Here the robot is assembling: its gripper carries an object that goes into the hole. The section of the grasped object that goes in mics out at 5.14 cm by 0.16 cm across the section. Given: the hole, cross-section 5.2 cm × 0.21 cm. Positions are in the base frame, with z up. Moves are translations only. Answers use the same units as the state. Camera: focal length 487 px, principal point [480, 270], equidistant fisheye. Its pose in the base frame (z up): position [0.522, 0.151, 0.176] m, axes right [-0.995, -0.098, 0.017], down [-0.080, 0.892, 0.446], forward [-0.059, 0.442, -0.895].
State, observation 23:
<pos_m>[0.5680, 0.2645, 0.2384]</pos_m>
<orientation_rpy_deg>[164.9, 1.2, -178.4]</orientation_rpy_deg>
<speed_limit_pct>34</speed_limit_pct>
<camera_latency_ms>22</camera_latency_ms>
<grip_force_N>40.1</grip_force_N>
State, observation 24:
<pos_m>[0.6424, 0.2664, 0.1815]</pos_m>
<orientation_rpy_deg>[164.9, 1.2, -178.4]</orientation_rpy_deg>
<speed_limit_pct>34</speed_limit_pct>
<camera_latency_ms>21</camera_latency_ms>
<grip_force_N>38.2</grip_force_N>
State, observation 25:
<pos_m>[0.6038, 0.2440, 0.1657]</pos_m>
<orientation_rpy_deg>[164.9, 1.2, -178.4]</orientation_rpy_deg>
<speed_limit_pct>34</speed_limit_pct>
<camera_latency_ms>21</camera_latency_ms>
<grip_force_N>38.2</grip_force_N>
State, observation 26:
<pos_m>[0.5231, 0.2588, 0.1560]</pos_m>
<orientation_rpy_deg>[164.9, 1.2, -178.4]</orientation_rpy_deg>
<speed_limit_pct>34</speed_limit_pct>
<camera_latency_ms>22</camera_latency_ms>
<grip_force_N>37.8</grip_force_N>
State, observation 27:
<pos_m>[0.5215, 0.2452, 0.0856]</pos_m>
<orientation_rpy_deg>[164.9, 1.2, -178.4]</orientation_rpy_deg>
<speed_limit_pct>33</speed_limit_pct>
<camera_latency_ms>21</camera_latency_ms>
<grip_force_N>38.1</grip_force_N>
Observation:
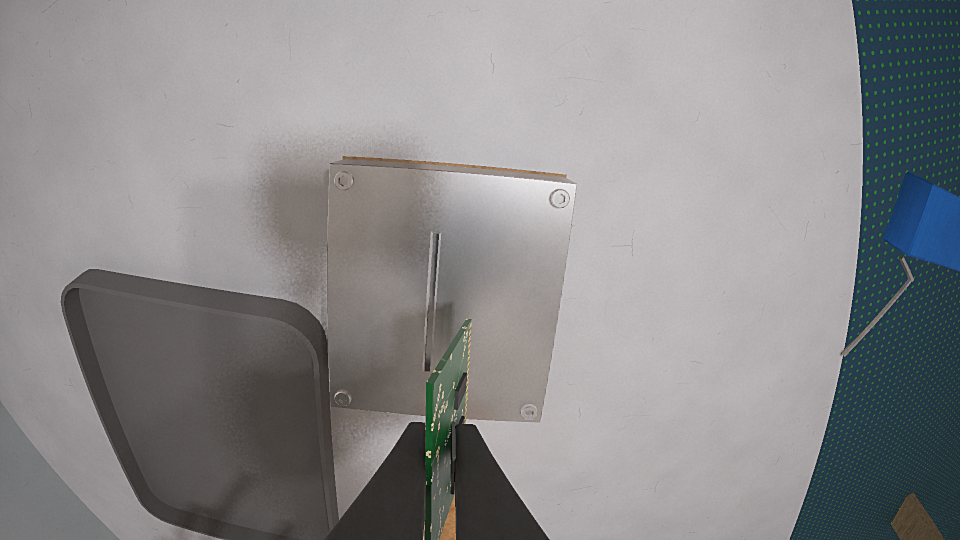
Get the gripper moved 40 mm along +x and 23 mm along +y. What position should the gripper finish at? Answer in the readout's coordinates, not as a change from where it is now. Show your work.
Now at [0.5215, 0.2452, 0.0856]
Move by [0.0400, 0.0230, 0.0000]
x: 0.5215 + 0.0400 = 0.5615
y: 0.2452 + 0.0230 = 0.2682
z: 0.0856 + 0.0000 = 0.0856
So: [0.5615, 0.2682, 0.0856]
